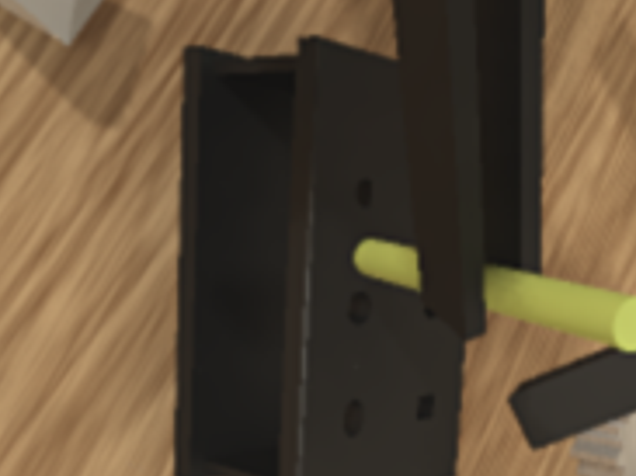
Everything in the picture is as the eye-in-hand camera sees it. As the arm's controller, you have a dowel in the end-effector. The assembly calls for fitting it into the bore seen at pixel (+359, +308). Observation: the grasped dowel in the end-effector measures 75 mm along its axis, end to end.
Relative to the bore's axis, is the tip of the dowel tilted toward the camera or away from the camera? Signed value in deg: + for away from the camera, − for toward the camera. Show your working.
If it were straight, the dowel would be seen about 46° from end-on
It's seen about 25° from end-on
Its tail end leans 46 - 25 = 21° toward the camera, so its tip points away from the camera
Final answer: 21
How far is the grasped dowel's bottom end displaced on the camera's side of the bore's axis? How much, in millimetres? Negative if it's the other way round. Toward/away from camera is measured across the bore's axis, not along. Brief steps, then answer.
Tip at (371, 257), bore at (359, 308)
Gap along the axis ≈ 8.8 mm
Pushed straight in, it lands at (337, 253)
Its miss has a component of 28.1 px toward the camera
Scale that way ≈ 3.72 px/mm
Offset = 28.1 / 3.72 = 7.6 mm
Final answer: 7.6
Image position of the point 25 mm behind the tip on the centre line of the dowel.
(435, 273)
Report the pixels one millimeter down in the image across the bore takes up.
5.1
